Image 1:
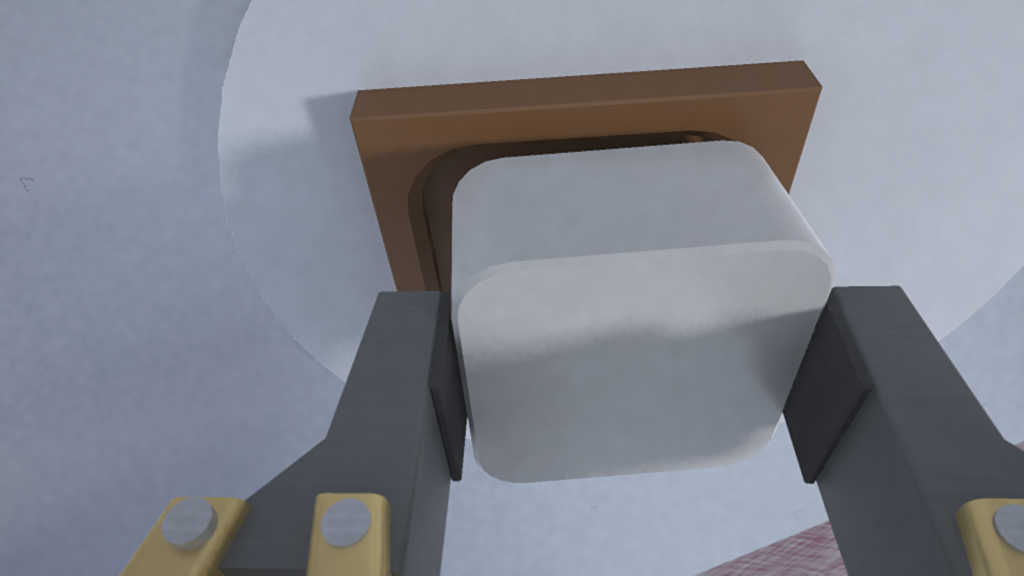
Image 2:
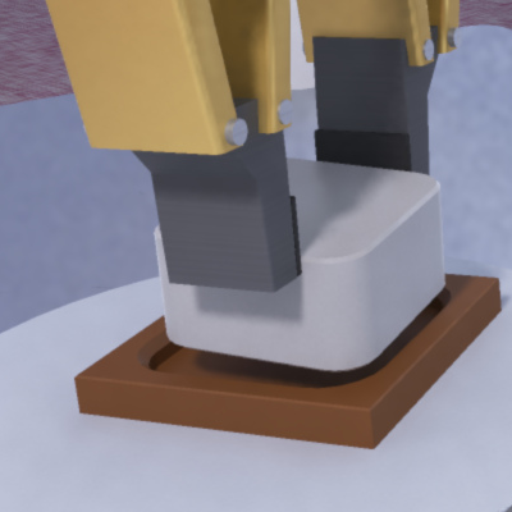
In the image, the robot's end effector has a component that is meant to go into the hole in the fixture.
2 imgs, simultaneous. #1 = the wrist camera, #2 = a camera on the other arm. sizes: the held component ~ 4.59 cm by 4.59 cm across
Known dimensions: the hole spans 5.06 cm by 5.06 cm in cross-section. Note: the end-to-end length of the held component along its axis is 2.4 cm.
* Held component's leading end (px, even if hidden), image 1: [603, 272]
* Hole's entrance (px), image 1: [579, 273]
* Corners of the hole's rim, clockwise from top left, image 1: [409, 160], [757, 138], [703, 356], [453, 369]
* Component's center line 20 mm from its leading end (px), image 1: [628, 365]
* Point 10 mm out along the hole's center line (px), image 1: [585, 316]
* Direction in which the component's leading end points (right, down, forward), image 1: [-0.06, -0.68, 0.73]
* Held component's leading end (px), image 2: [311, 309]
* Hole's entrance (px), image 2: [299, 323]
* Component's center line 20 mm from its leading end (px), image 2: [303, 220]
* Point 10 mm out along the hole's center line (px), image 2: [295, 279]
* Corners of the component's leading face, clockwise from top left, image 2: [157, 343], [272, 252], [452, 278], [357, 376]
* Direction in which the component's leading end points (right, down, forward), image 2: [0.01, 0.94, 0.34]
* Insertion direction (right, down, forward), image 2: [0.05, 0.96, 0.28]
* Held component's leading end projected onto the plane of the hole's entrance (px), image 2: [313, 332]
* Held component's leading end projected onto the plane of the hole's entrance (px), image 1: [600, 250]

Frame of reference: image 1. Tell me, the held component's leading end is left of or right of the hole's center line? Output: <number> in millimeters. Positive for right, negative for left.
4

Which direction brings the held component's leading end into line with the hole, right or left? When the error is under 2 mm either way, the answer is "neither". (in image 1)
Left

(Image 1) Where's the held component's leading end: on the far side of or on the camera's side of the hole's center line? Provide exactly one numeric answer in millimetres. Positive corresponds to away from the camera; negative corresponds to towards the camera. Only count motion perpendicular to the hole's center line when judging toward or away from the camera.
-5

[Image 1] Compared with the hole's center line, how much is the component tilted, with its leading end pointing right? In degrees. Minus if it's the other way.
-3

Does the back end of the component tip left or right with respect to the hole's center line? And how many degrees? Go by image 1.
Right, 3°

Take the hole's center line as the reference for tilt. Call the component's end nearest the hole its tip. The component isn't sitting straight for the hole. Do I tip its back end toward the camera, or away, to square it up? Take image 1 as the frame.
Away
